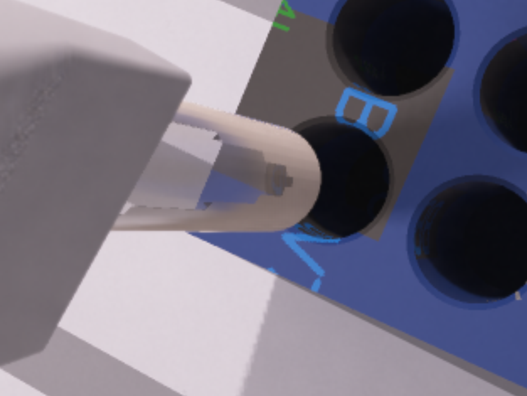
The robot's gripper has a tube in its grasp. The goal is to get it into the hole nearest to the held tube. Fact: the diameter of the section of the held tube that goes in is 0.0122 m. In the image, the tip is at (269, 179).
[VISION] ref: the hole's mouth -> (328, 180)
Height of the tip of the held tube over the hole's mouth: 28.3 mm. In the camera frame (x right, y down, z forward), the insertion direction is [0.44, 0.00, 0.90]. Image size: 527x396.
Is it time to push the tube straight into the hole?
Yes. It's lined up and straight, so guide it straight in.

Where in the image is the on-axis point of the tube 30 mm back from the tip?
(184, 167)

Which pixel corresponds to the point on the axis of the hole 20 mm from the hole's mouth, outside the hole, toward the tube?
(290, 174)

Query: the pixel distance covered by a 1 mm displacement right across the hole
7.6

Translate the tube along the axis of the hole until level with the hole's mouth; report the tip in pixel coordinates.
(326, 187)

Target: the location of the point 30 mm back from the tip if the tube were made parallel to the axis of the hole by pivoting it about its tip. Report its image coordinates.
(184, 167)

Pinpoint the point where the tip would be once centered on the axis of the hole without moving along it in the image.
(271, 171)
